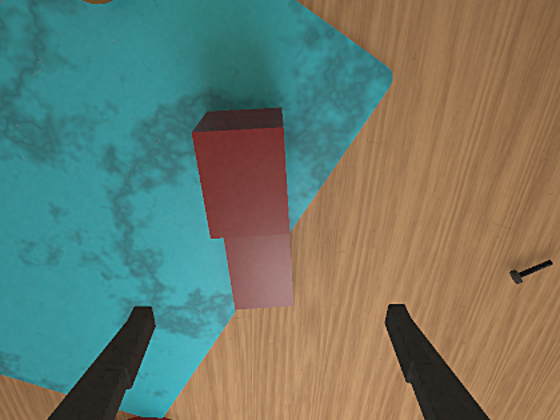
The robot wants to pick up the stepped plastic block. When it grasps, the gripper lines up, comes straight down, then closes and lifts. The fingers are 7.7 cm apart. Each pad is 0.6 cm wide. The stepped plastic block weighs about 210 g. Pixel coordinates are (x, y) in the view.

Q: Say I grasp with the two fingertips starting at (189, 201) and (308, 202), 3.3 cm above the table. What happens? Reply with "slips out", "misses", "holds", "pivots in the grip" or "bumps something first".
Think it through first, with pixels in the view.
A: Way in: clear.
The fingers overlap it by 2.1 cm from their tips.
Width at the pads: 4.9 cm
Once gripped, the pads press on it about 5° from head-on.
Weight: about 210 g
Center of mass: (250, 195), 0.0 cm horizontally from the middle of where it's gripped
The pads can hold that.
Answer: holds
